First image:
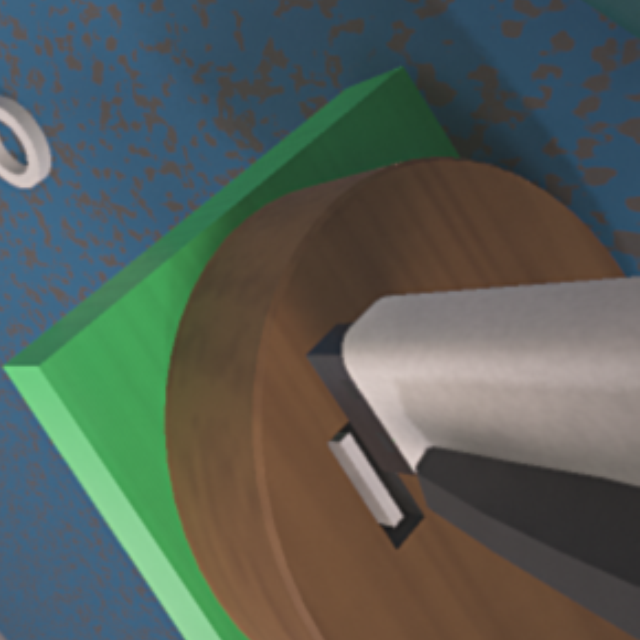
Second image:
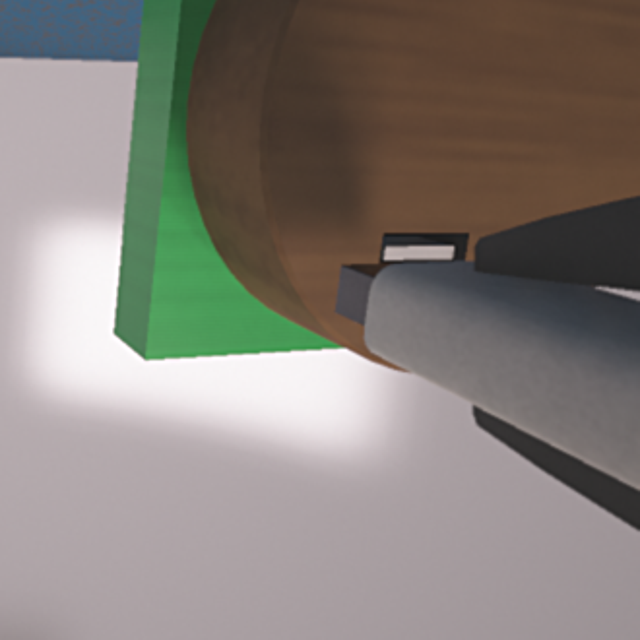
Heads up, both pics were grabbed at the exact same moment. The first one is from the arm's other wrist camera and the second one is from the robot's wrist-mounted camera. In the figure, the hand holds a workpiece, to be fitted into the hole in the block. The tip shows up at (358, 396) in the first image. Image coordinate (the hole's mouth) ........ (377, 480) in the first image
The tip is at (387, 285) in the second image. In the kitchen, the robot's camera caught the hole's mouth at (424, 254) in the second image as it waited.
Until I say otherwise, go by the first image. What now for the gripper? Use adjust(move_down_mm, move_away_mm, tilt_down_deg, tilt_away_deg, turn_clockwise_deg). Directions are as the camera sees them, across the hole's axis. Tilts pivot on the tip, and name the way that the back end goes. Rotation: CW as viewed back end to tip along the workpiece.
adjust(10.0, 11.9, -1, 1, 1)

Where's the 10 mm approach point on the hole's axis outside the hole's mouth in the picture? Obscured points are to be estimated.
(450, 492)

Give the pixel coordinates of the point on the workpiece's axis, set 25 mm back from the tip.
(594, 411)

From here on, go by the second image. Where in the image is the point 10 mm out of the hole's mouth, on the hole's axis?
(487, 272)

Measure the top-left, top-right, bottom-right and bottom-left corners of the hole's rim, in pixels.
(383, 232), (469, 232), (463, 274), (376, 276)

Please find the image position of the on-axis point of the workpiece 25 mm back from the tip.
(594, 366)

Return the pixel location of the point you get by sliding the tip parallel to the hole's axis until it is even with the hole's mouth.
(340, 268)

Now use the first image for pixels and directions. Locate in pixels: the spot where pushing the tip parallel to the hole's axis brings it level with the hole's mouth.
(305, 393)

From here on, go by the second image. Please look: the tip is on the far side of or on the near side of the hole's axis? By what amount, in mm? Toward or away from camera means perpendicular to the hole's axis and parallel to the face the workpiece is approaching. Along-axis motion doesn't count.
near side, 14 mm
